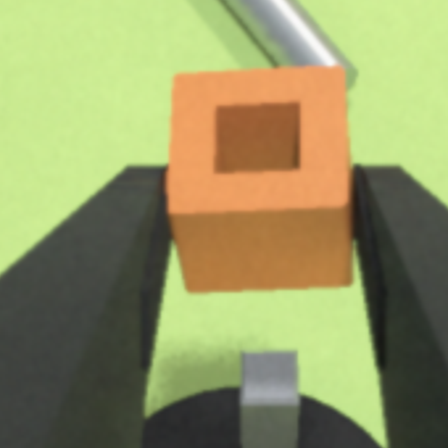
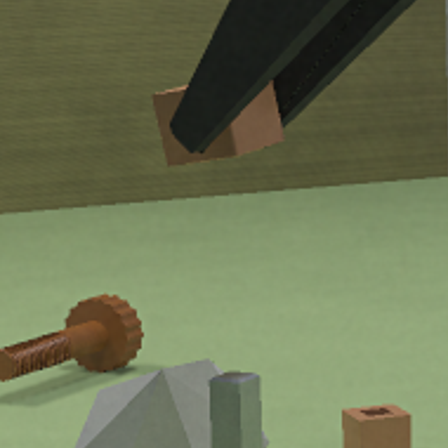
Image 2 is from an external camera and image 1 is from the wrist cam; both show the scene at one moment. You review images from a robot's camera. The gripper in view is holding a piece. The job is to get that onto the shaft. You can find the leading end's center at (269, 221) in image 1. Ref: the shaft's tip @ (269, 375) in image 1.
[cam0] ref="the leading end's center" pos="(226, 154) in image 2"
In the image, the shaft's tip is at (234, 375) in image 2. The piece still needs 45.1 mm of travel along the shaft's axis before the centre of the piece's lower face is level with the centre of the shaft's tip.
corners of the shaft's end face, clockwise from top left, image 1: (245, 352), (293, 352), (294, 397), (245, 398)
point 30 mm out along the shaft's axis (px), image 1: (270, 279)
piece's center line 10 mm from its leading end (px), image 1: (261, 165)
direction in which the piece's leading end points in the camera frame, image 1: [0.09, 0.60, 0.80]
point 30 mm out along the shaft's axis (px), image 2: (229, 228)
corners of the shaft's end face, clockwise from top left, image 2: (213, 376), (230, 371), (255, 373), (238, 379)
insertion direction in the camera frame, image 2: [0.01, 0.99, 0.14]
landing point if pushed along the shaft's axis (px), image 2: (234, 375)
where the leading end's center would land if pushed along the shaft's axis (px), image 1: (268, 375)
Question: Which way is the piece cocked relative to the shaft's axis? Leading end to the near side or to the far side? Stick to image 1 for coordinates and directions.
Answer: near side
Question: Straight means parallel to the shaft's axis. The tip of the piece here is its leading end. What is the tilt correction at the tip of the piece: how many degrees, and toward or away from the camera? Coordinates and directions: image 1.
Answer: 9° away from the camera
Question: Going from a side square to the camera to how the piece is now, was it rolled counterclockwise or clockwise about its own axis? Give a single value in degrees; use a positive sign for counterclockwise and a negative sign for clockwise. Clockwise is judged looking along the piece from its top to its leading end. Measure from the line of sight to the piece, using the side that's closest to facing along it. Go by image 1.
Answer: -7
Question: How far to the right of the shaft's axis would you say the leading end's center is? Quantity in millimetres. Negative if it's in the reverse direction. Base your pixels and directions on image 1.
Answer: 0
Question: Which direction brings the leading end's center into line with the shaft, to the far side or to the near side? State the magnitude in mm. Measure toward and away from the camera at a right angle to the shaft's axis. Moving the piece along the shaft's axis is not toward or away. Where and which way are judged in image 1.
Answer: 0 mm
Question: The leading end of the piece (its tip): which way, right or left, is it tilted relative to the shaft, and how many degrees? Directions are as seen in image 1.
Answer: Right, 5°
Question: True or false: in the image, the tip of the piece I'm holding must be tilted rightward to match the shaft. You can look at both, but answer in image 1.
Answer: False
